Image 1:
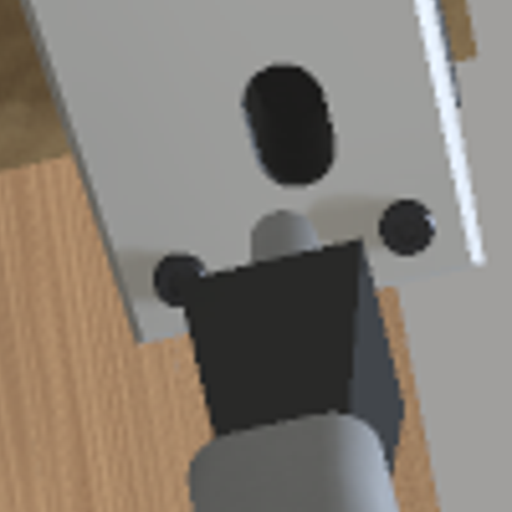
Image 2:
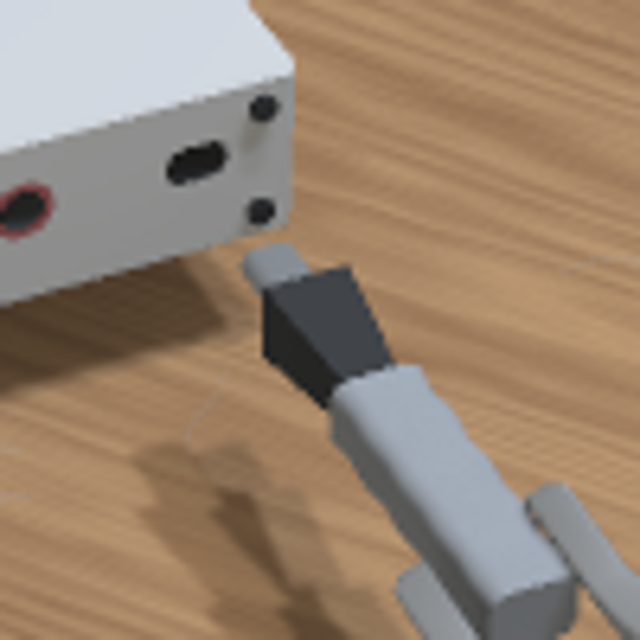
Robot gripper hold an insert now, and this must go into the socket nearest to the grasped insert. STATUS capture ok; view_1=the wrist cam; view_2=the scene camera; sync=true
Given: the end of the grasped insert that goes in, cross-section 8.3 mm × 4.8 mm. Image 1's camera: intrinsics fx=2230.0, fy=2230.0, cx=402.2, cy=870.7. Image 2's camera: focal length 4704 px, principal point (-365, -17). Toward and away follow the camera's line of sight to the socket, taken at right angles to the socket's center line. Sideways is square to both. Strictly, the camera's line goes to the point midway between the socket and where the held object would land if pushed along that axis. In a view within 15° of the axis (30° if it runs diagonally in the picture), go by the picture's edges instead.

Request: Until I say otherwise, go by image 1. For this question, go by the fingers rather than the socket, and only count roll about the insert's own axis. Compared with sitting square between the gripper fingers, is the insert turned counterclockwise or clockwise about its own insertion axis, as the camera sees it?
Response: Clockwise
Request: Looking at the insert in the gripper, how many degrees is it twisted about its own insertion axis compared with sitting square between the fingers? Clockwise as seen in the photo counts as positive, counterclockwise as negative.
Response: 23.9°
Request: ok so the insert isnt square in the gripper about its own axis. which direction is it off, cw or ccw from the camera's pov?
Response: cw
